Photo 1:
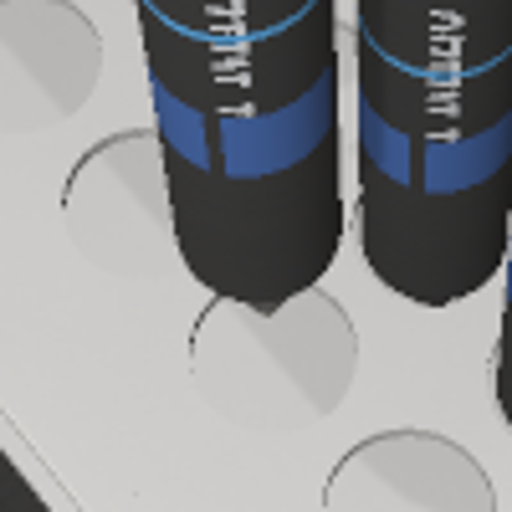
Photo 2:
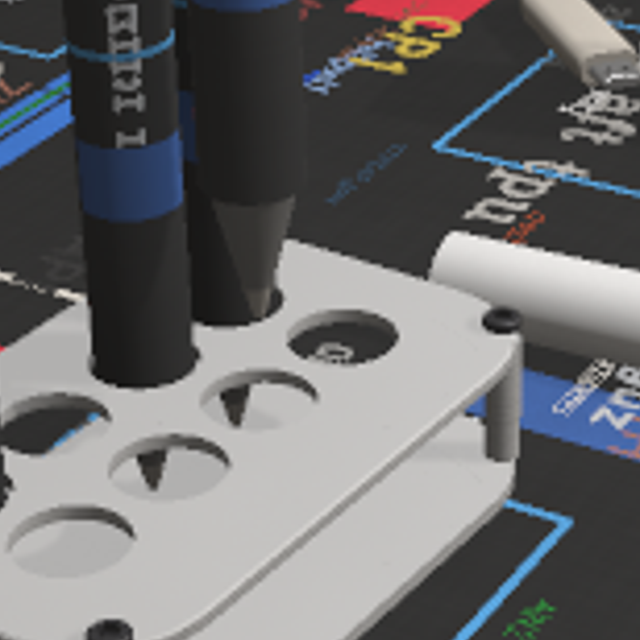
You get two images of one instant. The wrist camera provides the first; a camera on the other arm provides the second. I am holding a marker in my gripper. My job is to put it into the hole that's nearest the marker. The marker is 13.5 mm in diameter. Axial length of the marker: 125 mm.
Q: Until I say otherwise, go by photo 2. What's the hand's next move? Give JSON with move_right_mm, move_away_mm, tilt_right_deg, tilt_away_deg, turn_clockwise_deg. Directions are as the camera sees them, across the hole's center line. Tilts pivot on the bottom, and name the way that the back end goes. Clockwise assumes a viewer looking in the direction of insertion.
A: {"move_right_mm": -0.6, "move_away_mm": 0.0, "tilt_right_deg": 0, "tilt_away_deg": 0, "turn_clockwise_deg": 0}
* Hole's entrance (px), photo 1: (273, 352)
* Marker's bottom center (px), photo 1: (267, 309)
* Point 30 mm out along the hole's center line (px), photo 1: (260, 226)
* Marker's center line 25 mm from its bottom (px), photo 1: (255, 198)
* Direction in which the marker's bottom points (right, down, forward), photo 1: [0.07, 0.45, 0.89]
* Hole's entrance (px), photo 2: (258, 399)
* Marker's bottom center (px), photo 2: (259, 316)
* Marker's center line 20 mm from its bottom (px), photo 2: (252, 176)
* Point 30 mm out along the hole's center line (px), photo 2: (248, 194)
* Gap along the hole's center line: 12.5 mm
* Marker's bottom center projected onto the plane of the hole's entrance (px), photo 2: (263, 398)
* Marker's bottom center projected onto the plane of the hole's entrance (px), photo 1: (272, 358)
